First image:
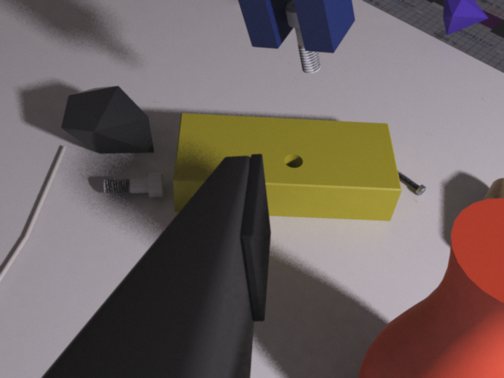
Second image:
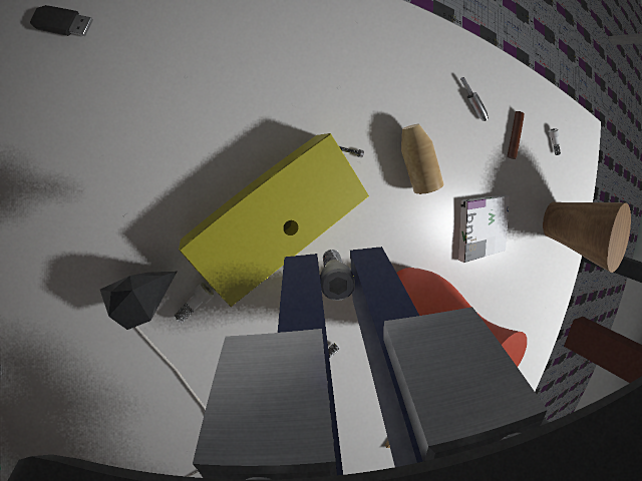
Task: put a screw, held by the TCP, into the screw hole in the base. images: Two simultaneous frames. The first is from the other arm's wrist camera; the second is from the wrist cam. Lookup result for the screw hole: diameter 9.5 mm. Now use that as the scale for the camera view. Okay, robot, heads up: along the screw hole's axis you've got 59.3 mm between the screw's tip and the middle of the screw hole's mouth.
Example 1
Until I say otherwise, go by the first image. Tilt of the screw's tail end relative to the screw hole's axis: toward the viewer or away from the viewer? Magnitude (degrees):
Away, 6°
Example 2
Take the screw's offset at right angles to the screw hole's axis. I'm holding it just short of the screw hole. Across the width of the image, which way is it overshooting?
To the right.
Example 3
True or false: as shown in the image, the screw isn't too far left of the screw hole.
True
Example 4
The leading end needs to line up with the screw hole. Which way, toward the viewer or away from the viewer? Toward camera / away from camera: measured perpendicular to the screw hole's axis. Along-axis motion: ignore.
Away
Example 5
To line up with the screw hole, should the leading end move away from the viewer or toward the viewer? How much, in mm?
Away, 1 mm
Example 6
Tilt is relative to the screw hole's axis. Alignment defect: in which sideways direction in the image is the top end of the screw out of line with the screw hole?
Left
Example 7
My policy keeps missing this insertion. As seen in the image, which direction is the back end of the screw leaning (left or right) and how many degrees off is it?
Left, 17 degrees
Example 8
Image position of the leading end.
[311, 68]
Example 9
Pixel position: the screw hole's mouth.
[293, 161]
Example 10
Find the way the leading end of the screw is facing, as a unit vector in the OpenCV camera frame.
[0.21, 0.74, 0.63]
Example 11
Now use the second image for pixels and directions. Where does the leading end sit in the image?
[331, 257]
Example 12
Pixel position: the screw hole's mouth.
[290, 227]
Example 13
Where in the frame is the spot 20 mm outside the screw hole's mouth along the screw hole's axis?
[300, 235]
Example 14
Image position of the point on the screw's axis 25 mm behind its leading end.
[337, 280]
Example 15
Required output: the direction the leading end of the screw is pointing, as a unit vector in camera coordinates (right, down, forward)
[-0.05, -0.28, 0.96]
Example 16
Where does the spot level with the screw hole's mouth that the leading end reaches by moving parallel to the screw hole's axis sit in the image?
[293, 229]
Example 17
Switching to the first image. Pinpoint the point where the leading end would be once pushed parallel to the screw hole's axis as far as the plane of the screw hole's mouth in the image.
[295, 163]
